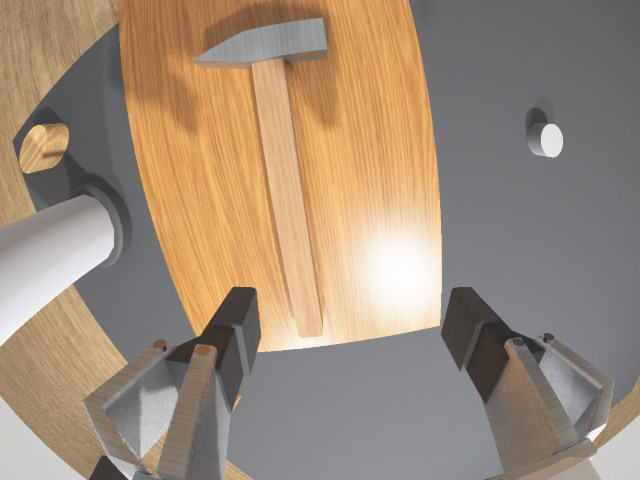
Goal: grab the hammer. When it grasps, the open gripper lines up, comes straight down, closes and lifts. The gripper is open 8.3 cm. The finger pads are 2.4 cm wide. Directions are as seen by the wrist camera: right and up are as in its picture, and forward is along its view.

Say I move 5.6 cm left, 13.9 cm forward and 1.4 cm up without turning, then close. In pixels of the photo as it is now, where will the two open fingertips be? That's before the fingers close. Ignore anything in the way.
[230, 259] and [320, 260]

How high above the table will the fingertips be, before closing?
0.3 cm

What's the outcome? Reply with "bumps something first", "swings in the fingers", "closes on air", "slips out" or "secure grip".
swings in the fingers

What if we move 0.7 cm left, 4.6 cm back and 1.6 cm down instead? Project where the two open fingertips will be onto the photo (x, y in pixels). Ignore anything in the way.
[211, 397] and [477, 392]

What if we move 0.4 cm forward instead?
[261, 311] and [441, 310]

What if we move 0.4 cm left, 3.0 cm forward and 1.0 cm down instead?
[264, 317] and [416, 317]

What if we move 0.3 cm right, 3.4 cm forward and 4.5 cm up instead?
[276, 215] and [426, 218]
